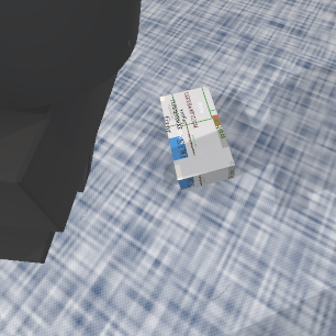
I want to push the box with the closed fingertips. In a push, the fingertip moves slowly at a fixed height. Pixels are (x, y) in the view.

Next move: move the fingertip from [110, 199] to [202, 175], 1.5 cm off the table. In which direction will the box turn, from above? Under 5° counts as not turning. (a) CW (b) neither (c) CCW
c
